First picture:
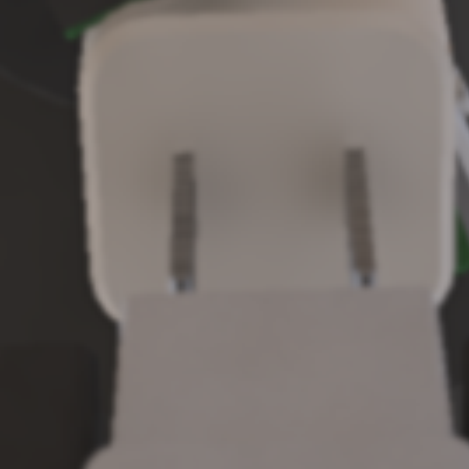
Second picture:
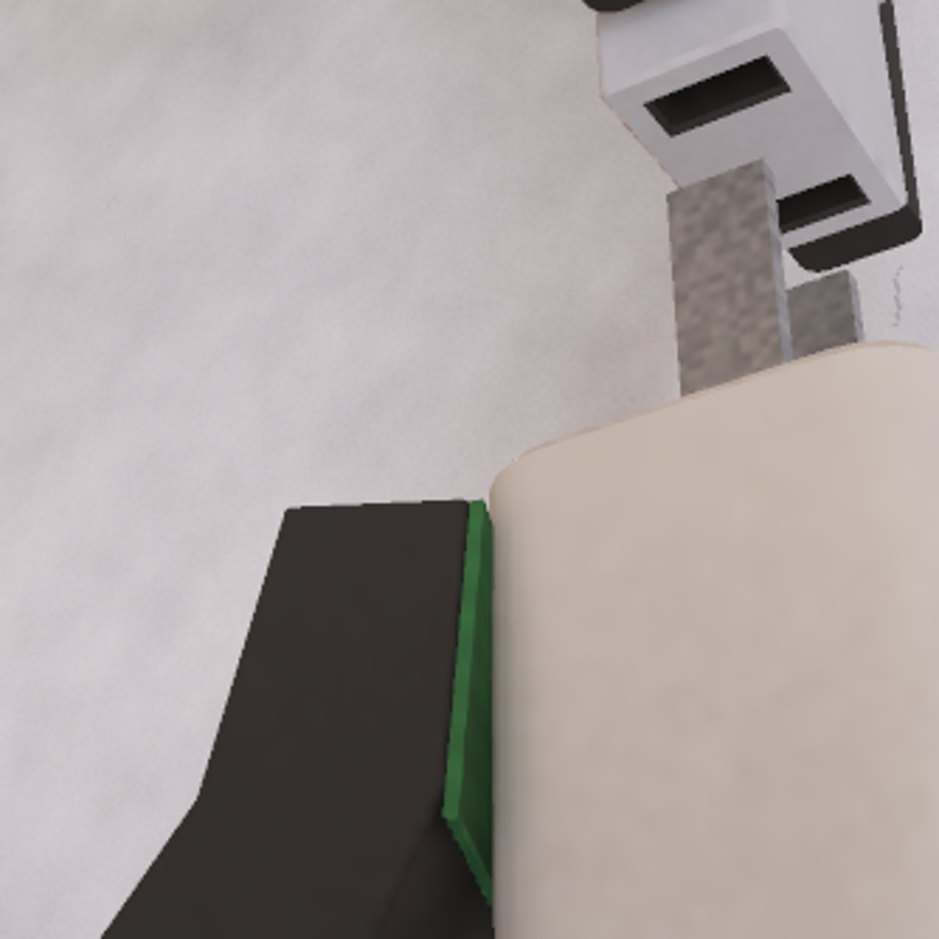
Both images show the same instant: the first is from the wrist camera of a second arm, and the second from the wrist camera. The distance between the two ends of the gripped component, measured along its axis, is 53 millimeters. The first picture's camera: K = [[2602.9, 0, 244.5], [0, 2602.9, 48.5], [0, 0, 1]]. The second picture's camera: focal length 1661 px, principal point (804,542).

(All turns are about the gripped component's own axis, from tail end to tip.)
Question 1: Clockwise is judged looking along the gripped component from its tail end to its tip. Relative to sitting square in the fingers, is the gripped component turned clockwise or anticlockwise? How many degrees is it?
23° anticlockwise
